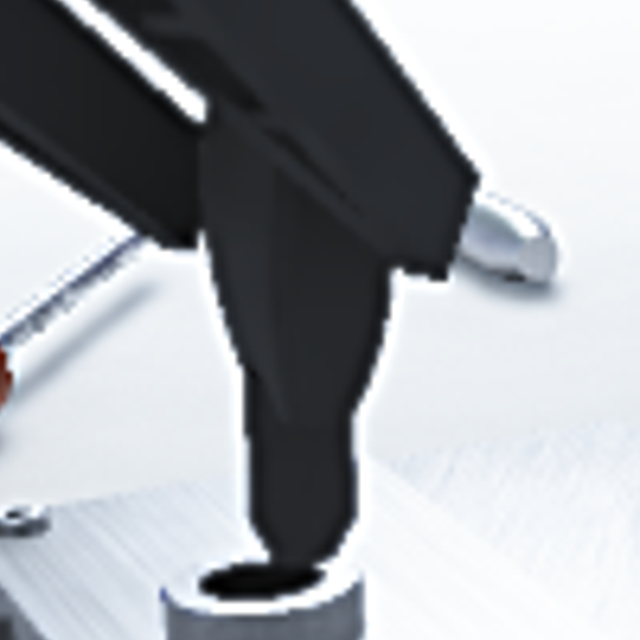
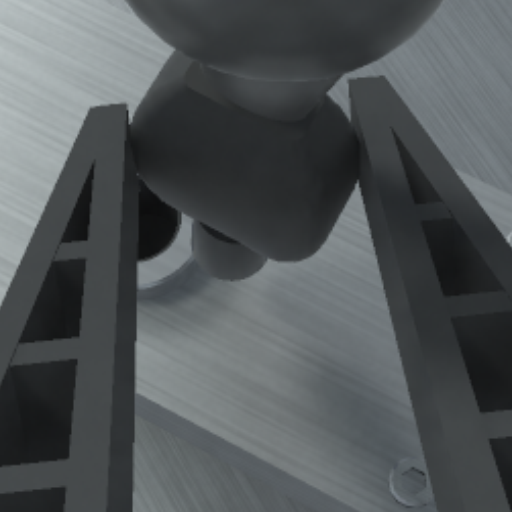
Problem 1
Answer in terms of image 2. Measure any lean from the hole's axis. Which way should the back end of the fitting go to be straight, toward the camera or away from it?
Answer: Away from the camera, by 2°.
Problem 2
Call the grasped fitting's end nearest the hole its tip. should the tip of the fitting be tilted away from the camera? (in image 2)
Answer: no
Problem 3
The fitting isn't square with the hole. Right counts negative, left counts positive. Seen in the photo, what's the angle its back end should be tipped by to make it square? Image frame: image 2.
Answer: 5°
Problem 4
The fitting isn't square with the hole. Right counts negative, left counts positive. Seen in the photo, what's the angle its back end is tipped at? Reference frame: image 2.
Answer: -5°
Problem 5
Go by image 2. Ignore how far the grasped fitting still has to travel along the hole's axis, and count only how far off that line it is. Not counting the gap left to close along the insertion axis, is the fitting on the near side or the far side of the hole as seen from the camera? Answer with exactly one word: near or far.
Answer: near
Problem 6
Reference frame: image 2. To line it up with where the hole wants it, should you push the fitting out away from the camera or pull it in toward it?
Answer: Push out
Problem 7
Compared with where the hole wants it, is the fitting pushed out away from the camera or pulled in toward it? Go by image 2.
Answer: Pulled in
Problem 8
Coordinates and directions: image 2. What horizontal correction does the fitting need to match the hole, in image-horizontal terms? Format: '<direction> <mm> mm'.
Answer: left 9.6 mm
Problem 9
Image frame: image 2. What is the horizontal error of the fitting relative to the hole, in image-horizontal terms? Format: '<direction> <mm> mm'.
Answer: right 9.6 mm
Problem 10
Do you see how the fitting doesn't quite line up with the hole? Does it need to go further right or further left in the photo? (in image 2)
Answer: It needs to go further left.
